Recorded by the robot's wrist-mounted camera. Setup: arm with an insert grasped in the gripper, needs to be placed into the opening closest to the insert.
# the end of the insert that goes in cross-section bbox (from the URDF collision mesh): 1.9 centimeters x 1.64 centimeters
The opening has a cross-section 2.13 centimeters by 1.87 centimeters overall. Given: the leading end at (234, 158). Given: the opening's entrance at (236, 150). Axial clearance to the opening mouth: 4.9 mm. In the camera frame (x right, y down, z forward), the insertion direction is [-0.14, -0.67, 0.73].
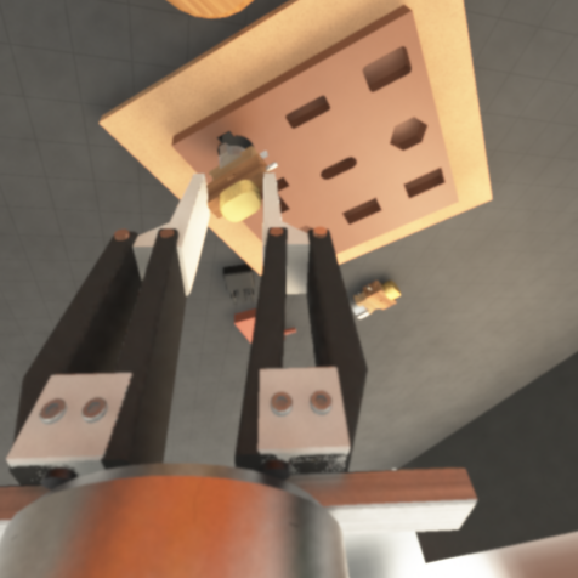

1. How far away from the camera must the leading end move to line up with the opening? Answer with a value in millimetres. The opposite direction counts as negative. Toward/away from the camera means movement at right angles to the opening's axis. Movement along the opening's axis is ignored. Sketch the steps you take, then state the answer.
Leading end at (234, 158), opening at (236, 150)
Gap along the axis ≈ 4.9 mm
Pushed straight in, it lands at (233, 153)
Its miss has a component of 2.1 px away from the camera
Scale that way ≈ 1.48 px/mm
Offset = 2.1 / 1.48 = 1.4 mm
Final answer: -1.4

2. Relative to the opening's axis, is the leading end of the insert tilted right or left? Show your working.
Leading end at (234, 158)
30 mm back along its center line: (238, 188)
If it were straight, that would be at (236, 194)
The difference has a component of 2.3 px right
At about 2.07 px/mm, that's 2.3 / 2.07 = 1.1 mm
Its tail end leans asin(1.1 / 30) = 2° that way, so its leading end points left
Final answer: left

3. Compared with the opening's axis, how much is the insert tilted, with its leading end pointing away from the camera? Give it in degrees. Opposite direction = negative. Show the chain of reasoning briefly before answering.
If it were straight, the insert would be seen about 36° from end-on
It's seen about 29° from end-on
Its tail end leans 36 - 29 = 7° toward the camera, so its leading end points away from the camera
Final answer: 7

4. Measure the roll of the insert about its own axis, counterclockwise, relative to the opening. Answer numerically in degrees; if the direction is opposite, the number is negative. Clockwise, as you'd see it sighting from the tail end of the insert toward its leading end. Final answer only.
1
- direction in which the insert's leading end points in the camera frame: [-0.18, -0.58, 0.79]
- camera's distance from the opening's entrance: 20.8 cm
